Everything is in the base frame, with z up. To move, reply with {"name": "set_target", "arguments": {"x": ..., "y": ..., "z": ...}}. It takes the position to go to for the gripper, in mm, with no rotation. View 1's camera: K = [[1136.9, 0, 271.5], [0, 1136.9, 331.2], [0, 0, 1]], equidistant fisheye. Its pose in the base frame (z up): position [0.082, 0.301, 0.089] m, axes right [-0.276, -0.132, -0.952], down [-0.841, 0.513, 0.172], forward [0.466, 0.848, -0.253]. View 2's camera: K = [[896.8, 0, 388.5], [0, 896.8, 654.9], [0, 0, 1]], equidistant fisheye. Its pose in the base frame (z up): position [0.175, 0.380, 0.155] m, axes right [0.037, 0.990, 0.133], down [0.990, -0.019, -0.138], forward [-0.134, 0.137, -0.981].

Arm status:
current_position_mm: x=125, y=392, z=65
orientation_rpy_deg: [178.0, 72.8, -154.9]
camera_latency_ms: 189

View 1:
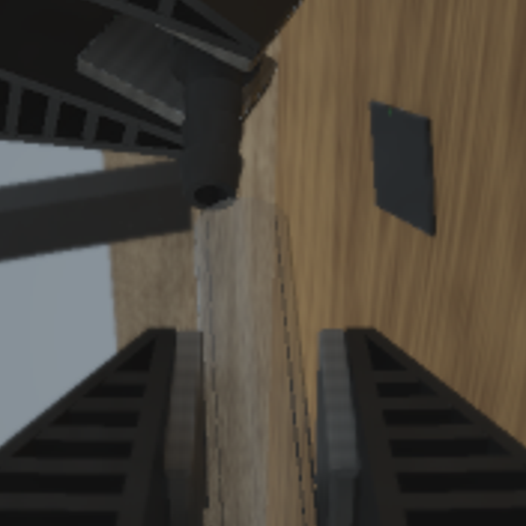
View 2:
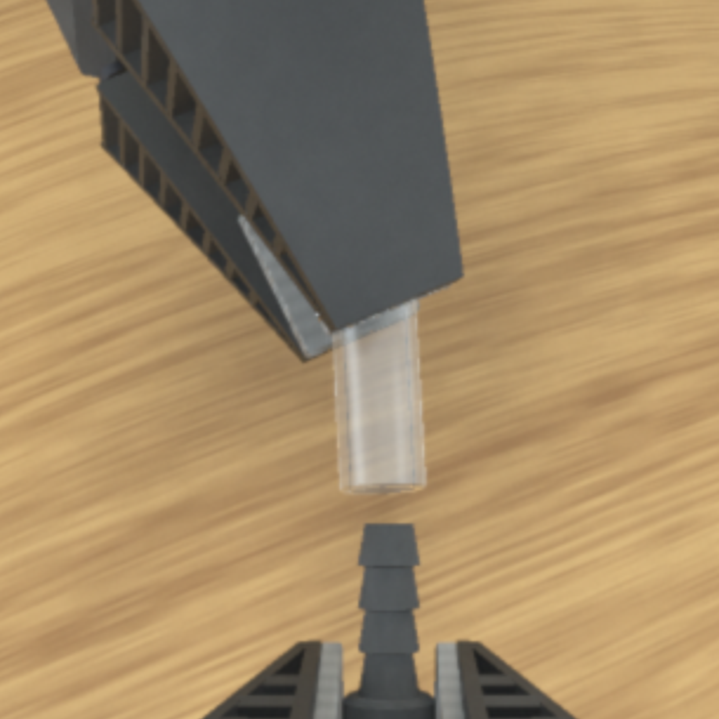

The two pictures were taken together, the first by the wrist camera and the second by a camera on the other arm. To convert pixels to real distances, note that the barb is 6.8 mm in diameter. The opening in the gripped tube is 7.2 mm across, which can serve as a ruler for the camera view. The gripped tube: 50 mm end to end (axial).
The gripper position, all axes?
x=125, y=392, z=65
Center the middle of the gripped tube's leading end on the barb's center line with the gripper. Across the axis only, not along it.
{"name": "set_target", "arguments": {"x": 126, "y": 392, "z": 68}}
